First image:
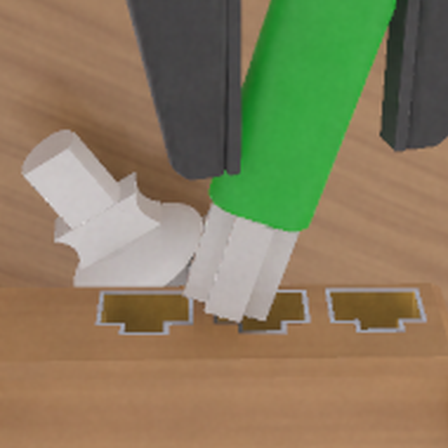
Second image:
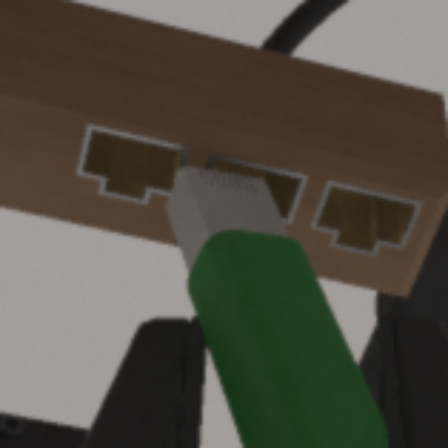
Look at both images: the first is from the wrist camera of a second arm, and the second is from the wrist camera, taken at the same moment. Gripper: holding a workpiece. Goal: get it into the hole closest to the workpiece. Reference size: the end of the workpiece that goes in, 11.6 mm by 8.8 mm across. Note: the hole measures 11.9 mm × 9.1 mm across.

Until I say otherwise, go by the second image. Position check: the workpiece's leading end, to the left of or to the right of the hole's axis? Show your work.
Tip at (214, 191), hole at (251, 188)
Gap along the axis ≈ 1.9 mm
Pushed straight in, it lands at (215, 182)
Its miss has a component of 36.7 px to the left
Scale that way ≈ 7.65 px/mm
Offset = 36.7 / 7.65 = 4.8 mm
Answer: Left

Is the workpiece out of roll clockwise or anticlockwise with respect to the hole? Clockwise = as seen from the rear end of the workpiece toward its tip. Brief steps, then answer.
Across its tip, its midline runs from (173, 184) to (254, 197)
Matched to the hole, that would run from (171, 189) to (256, 193)
So it's rolled about 7° clockwise
Answer: Clockwise

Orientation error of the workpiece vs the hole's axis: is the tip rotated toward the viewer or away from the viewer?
Toward
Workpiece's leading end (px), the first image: (225, 297)
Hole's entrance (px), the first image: (260, 306)
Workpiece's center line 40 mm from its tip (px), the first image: (324, 23)
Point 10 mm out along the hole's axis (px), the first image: (261, 245)
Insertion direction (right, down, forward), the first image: [0.00, 0.82, 0.57]
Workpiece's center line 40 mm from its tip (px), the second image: (305, 415)
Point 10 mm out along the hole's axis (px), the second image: (249, 236)
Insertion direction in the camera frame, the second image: [-0.01, -0.62, 0.79]
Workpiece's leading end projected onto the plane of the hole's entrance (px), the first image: (225, 308)

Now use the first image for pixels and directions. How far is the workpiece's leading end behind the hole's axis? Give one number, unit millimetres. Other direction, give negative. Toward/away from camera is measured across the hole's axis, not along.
-0.6

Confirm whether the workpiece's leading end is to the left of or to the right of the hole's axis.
Left

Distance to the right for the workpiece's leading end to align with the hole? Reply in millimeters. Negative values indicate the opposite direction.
4.8
